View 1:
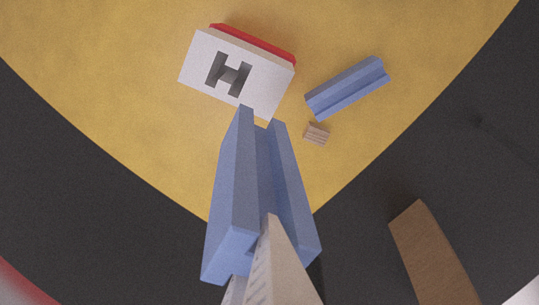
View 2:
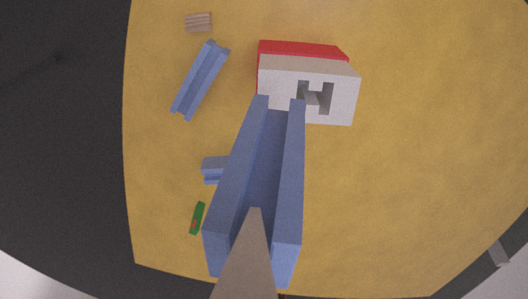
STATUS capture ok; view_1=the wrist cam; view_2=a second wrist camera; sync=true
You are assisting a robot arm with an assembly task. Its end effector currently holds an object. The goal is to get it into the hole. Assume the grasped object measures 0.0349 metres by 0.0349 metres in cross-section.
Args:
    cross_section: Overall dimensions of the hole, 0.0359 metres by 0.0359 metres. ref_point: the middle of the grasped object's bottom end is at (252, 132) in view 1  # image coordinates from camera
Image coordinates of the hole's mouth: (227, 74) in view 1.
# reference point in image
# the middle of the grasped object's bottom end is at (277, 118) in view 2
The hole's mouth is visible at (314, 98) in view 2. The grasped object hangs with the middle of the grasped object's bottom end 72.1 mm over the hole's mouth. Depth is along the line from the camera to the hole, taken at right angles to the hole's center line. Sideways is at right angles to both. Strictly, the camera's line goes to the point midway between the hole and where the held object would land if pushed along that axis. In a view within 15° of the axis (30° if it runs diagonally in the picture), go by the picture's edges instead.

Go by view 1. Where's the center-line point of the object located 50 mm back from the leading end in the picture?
(253, 171)
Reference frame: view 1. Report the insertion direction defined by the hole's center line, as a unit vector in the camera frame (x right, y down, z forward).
[0.04, -0.46, 0.89]
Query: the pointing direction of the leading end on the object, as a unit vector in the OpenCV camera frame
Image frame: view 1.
[-0.07, -0.49, 0.87]
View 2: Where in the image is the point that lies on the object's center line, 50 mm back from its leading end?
(269, 160)
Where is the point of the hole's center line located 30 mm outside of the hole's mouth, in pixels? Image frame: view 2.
(318, 111)
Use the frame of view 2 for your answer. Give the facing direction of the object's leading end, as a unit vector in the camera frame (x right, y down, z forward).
[0.13, -0.57, 0.81]
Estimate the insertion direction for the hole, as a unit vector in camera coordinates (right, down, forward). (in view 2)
[0.02, -0.57, 0.82]
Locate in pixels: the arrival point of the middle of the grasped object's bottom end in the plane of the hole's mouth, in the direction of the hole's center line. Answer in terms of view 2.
(275, 82)
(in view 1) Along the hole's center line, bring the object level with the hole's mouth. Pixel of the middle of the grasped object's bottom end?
(259, 103)
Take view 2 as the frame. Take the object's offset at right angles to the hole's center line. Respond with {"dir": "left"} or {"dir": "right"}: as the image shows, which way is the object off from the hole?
{"dir": "left"}
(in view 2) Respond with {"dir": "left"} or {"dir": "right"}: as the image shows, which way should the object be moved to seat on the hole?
{"dir": "right"}
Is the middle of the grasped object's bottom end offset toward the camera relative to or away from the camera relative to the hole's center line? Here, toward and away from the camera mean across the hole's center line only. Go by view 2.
toward
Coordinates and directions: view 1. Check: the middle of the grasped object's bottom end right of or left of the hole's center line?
right
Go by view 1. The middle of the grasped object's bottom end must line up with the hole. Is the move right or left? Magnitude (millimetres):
left, 39.8 mm
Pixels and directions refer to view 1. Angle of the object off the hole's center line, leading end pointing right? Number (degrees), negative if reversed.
-7
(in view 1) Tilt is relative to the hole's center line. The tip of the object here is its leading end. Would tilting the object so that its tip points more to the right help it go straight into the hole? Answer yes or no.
yes
